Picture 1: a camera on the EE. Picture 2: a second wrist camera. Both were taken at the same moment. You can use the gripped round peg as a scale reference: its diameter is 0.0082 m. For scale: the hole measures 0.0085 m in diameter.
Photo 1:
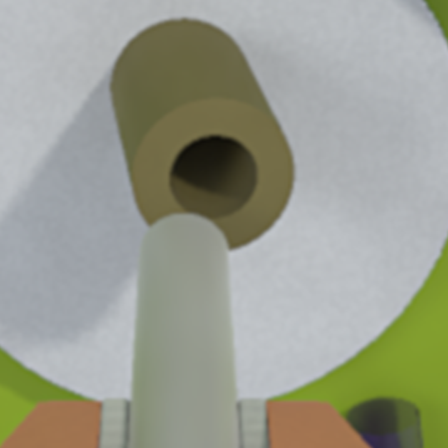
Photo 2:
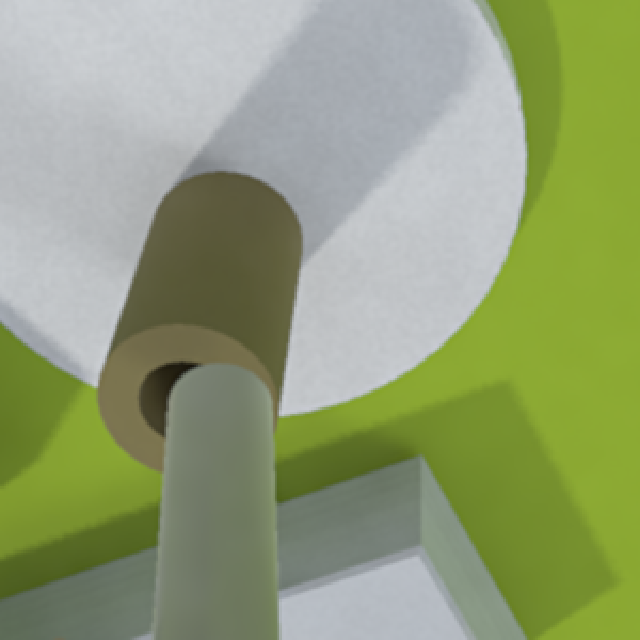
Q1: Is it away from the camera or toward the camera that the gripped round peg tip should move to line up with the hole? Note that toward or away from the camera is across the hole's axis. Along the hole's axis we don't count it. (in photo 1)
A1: toward
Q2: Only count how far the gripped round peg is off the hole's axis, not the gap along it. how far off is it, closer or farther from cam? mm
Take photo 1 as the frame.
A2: farther, 4 mm
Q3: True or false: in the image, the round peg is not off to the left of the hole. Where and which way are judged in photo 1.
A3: False
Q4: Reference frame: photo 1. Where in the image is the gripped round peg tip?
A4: (183, 255)
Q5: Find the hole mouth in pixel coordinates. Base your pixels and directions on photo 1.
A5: (213, 176)
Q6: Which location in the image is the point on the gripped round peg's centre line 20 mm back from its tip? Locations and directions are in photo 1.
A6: (183, 357)
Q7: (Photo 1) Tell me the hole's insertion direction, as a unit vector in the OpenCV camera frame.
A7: [-0.11, -0.24, 0.96]
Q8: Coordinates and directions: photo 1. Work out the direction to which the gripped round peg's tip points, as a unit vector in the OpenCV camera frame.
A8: [0.00, -0.25, 0.97]
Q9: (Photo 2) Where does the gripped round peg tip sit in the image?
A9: (220, 407)
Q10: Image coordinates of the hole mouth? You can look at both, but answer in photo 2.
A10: (187, 403)
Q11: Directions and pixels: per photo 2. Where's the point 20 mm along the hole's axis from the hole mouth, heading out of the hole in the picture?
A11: (147, 568)
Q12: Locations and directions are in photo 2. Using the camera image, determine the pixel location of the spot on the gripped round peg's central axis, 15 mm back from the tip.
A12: (218, 536)
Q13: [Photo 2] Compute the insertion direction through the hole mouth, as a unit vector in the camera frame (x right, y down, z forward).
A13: [0.15, -0.36, 0.92]
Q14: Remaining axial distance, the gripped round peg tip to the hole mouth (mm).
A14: 7 mm
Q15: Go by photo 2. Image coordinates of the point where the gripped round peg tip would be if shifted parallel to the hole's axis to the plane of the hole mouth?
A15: (230, 358)
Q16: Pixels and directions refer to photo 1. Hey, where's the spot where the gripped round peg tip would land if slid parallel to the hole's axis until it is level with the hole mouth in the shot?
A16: (175, 227)
